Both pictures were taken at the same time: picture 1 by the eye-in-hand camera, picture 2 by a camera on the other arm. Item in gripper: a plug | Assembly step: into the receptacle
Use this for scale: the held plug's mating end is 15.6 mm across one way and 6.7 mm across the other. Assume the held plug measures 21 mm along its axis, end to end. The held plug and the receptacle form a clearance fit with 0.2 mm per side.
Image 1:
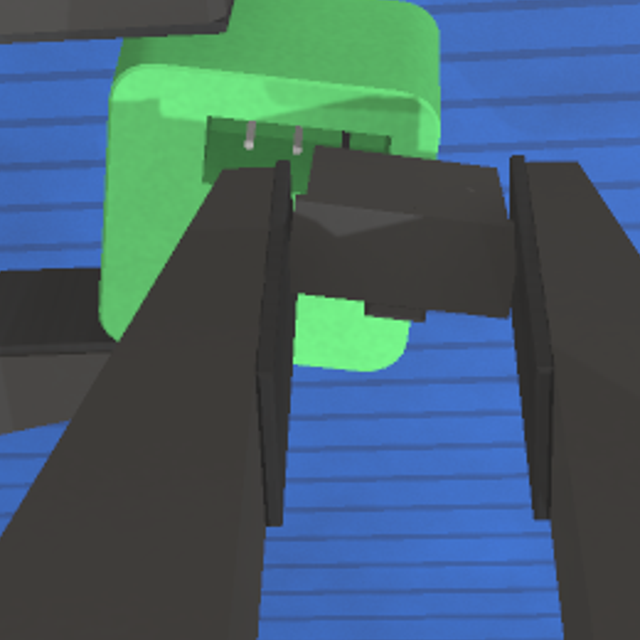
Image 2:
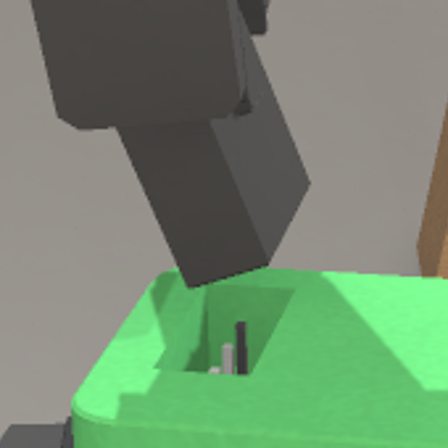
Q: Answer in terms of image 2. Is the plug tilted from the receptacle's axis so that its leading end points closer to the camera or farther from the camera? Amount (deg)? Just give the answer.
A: closer, 3 deg
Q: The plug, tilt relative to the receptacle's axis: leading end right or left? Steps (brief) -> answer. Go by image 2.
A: Leading end at (252, 237)
10 mm back along its center line: (201, 116)
If it were straight, that would be at (248, 109)
The difference has a component of 47.7 px left
At about 13.57 px/mm, that's 47.7 / 13.57 = 3.5 mm
Its back end leans asin(3.5 / 10) = 20° that way, so its leading end points right
Final answer: right
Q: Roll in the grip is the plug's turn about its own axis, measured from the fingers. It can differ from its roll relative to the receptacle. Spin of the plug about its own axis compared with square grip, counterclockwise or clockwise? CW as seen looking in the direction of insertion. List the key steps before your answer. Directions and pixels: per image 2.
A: Across its leading end, its midline runs from (213, 249) to (292, 225)
Square in the fingers, that would run from (212, 252) to (293, 222)
So it's rolled about 9° clockwise
Final answer: clockwise
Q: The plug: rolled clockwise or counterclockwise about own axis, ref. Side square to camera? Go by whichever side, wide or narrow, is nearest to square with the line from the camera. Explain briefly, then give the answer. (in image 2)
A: Across its leading end, its midline runs from (213, 249) to (292, 225)
Square to the camera, that would run from (212, 254) to (293, 219)
So it's rolled about 21° clockwise
Final answer: clockwise
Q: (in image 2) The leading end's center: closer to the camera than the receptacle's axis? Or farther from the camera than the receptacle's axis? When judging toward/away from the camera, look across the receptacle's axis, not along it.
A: farther
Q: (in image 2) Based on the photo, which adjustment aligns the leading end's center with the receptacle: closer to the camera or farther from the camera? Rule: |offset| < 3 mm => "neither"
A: closer
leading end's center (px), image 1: (401, 193)
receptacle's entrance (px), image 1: (296, 159)
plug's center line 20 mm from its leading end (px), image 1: (402, 255)
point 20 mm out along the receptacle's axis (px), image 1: (282, 300)
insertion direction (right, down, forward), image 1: [0.01, -0.58, 0.82]
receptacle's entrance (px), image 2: (227, 327)
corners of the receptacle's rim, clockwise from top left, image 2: (206, 283), (296, 288), (250, 376), (152, 369)
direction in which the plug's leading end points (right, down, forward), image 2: [0.37, 0.83, 0.42]
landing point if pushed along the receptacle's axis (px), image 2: (253, 279)
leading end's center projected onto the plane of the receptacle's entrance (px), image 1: (401, 170)
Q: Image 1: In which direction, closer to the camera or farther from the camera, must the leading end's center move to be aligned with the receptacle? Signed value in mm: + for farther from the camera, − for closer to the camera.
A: -0.5
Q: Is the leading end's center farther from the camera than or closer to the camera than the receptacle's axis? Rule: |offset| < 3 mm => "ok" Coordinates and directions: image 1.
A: ok
